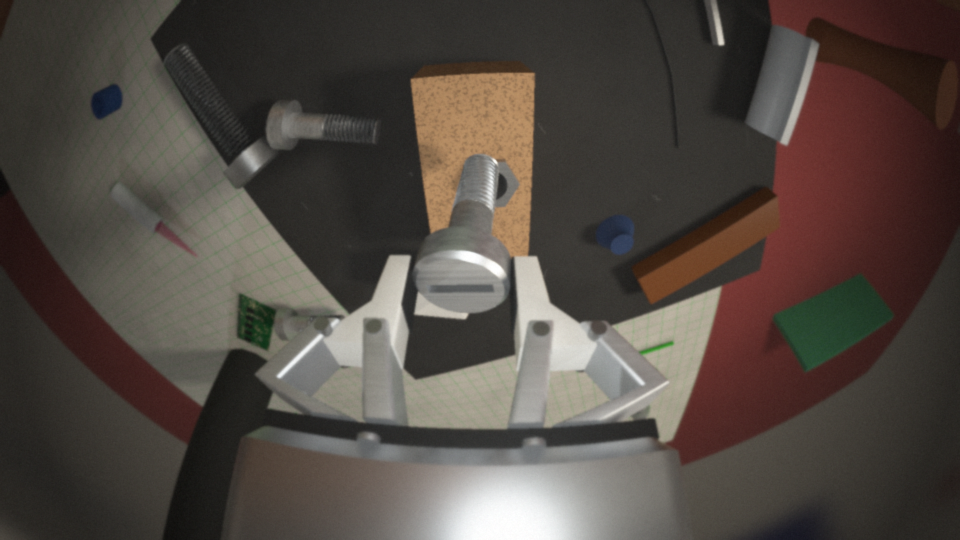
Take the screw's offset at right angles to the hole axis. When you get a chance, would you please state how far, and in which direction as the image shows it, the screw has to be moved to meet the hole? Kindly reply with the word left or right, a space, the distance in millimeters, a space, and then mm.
right 3 mm
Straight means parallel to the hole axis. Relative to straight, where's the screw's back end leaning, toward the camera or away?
It's leaning away from the camera.
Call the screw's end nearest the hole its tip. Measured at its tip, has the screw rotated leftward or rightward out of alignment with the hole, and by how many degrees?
Rightward, 8°
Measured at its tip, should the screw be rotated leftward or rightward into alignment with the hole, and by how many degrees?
Leftward, 8°
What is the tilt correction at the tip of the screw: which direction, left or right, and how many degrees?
Left, 8°
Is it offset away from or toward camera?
Toward
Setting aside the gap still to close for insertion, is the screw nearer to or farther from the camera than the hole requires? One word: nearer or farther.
nearer
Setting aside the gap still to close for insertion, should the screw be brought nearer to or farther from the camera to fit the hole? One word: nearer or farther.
farther
